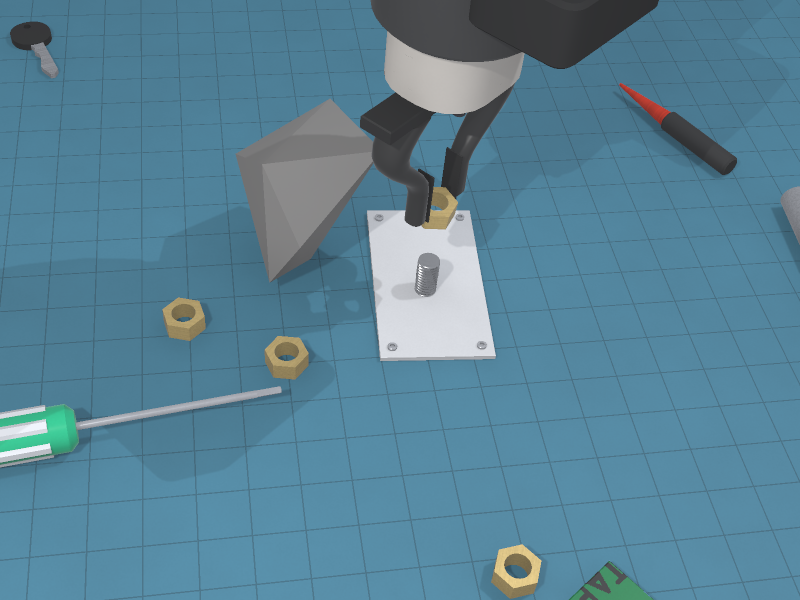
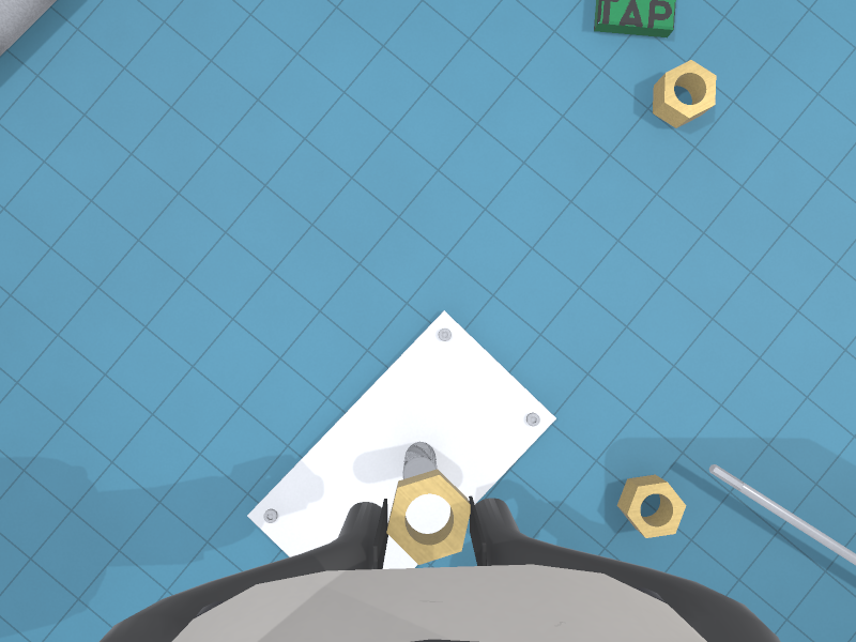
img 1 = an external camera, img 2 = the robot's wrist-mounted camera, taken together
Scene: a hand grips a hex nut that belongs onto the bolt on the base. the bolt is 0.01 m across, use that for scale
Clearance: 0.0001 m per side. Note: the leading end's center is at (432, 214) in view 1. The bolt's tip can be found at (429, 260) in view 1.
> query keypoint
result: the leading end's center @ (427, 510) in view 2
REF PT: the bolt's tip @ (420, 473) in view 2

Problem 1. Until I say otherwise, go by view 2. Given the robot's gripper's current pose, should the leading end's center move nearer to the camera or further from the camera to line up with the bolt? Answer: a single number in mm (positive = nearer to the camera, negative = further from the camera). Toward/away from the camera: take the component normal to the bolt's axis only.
0.0
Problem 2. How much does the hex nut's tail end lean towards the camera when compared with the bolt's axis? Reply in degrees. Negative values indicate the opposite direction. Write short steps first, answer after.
Leading end at (427, 510)
10 mm back along its center line: (429, 521)
If it were straight, that would be at (428, 527)
The difference has a component of 5.9 px nearer to the camera
At about 4.91 px/mm, that's 5.9 / 4.91 = 1.2 mm
Its tail end leans asin(1.2 / 10) = 7° that way, so its leading end points further from the camera
Answer: 7
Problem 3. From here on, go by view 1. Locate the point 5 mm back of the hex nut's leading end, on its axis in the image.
(434, 207)
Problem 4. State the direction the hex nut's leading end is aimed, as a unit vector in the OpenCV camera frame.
[-0.15, 0.58, 0.80]
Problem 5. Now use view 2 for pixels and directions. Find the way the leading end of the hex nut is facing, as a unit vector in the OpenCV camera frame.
[-0.04, 0.14, 0.99]
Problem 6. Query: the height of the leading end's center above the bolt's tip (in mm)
28.9 mm
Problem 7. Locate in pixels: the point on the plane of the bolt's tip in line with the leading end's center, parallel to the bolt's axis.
(426, 473)
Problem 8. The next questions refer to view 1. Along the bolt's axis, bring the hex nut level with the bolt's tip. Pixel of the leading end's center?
(426, 262)
